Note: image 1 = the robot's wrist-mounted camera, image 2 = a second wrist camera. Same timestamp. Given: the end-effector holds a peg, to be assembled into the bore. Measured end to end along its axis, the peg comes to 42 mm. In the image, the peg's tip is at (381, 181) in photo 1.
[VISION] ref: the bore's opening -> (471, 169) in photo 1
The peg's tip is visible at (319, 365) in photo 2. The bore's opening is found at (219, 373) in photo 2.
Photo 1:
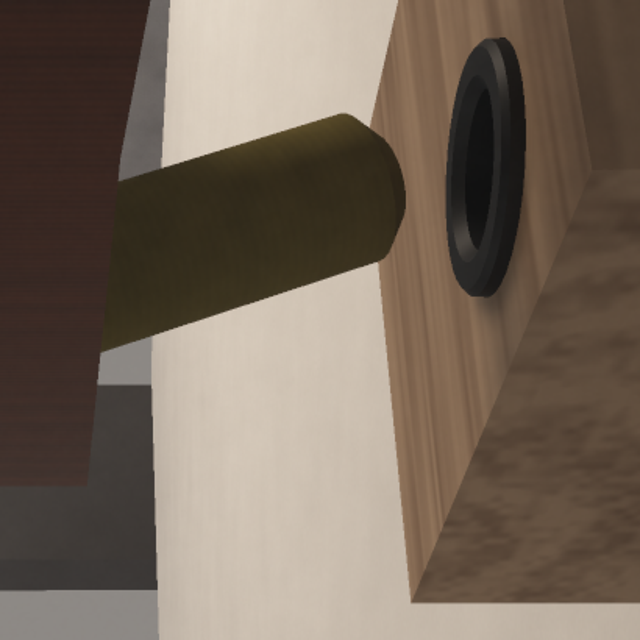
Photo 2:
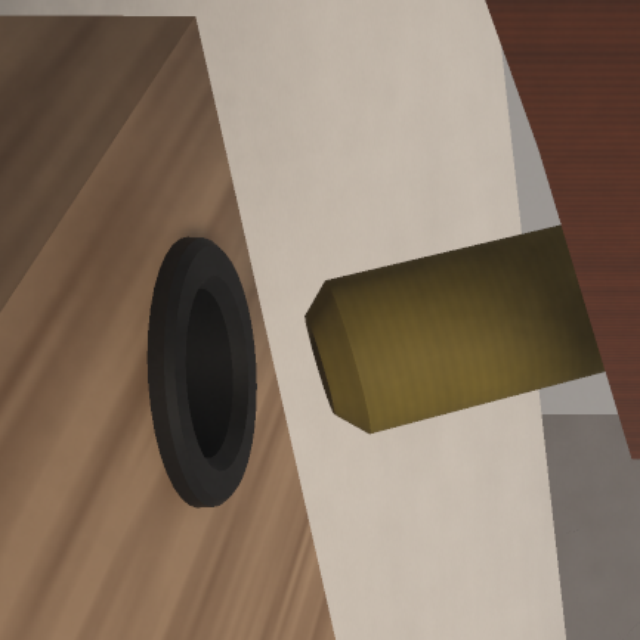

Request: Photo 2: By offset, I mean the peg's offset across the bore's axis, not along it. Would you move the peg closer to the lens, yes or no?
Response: Yes
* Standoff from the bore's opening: 5.3 mm
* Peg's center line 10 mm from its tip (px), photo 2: (496, 320)
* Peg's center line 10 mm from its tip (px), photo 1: (224, 230)
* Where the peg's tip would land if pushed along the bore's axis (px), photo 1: (472, 180)
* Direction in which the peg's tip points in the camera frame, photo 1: [0.92, -0.33, 0.20]
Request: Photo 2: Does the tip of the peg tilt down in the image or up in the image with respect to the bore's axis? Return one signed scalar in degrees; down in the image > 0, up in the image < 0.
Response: 14
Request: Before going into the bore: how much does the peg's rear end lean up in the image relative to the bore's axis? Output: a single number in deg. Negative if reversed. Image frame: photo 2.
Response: 14
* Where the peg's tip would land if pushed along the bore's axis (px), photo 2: (222, 364)
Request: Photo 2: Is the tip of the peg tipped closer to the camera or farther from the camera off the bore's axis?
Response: Closer
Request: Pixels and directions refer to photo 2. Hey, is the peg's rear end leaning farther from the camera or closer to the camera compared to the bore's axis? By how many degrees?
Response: 18° farther
